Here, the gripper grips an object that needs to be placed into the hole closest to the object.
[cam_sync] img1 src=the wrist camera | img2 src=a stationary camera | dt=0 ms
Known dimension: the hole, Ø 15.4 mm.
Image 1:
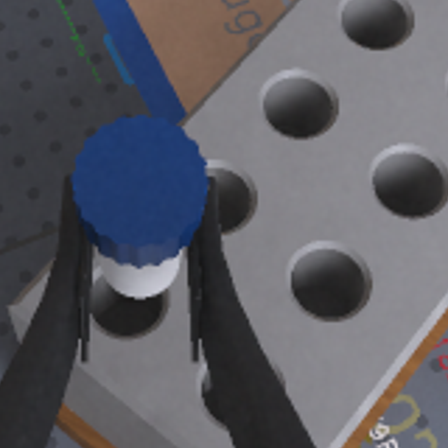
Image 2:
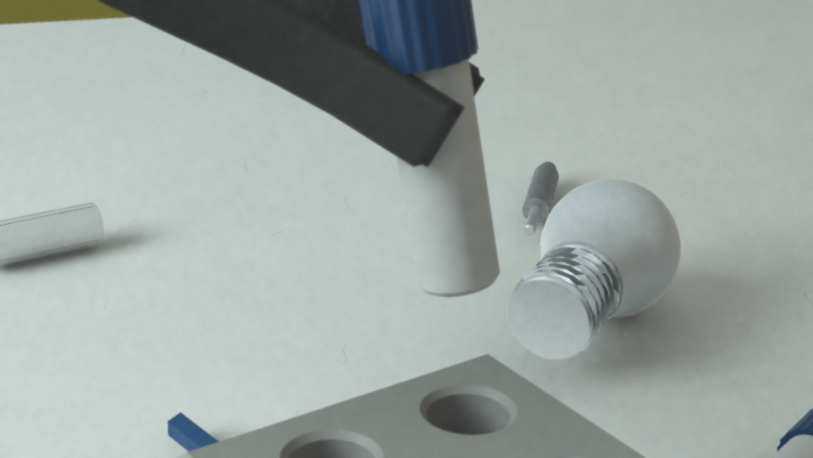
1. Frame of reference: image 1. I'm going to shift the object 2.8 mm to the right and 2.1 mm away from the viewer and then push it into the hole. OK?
No. That move goes the wrong way. Swing the object's upper end 11 deg away from the viewer, pivoting on its lower end. Move the object 2.8 mm to the left and 2.1 mm away from the viewer. Then push it straight in.
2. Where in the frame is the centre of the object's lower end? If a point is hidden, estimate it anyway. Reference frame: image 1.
[139, 259]
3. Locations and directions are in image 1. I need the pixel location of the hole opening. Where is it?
[126, 298]
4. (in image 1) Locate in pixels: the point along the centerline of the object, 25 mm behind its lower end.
[139, 229]
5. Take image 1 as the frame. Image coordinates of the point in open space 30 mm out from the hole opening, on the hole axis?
[124, 241]
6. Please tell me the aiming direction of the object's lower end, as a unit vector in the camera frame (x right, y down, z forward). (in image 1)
[0.00, 0.22, 0.98]
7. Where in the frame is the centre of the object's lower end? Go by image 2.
[459, 281]
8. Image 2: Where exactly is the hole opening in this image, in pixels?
[468, 409]
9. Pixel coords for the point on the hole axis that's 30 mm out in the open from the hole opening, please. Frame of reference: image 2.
[475, 259]
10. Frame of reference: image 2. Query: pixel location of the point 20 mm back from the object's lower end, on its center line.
[442, 173]
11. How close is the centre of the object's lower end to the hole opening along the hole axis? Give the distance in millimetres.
26.8 mm
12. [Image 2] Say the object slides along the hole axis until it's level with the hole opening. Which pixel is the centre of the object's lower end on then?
[453, 414]
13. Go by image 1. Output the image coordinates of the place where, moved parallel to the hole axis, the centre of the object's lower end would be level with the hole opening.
[139, 307]
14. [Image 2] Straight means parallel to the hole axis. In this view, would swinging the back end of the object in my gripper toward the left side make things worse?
Yes
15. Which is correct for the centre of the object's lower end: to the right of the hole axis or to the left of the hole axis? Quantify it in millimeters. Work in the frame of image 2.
2.6 mm left
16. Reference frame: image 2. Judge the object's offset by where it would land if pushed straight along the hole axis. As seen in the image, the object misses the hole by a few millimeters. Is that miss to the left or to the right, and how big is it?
To the left, 2.6 mm
